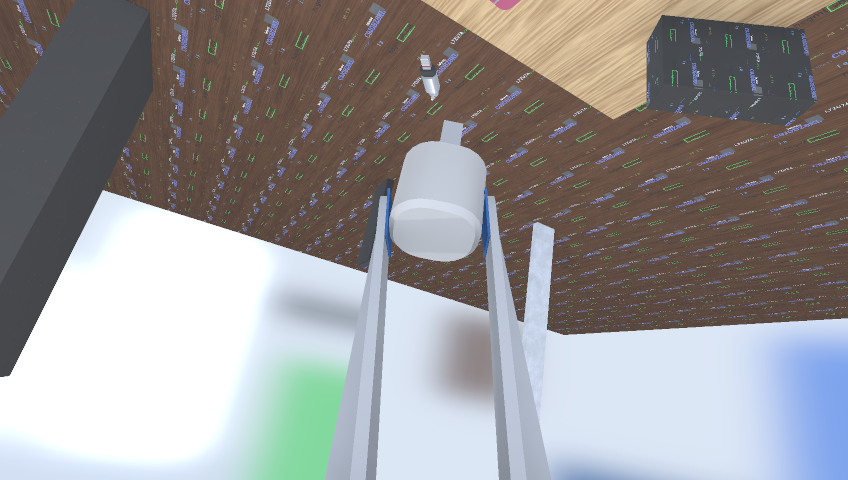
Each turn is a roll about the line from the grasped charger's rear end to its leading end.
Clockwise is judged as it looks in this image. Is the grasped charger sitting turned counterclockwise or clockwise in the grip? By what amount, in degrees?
Clockwise, 9 deg
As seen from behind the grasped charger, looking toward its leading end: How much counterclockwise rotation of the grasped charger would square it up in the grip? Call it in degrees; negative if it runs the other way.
9
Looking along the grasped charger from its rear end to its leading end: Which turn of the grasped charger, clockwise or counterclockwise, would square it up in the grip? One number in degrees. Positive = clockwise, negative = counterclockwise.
-9
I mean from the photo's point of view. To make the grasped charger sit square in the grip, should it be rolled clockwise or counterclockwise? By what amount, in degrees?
Counterclockwise, 9 deg
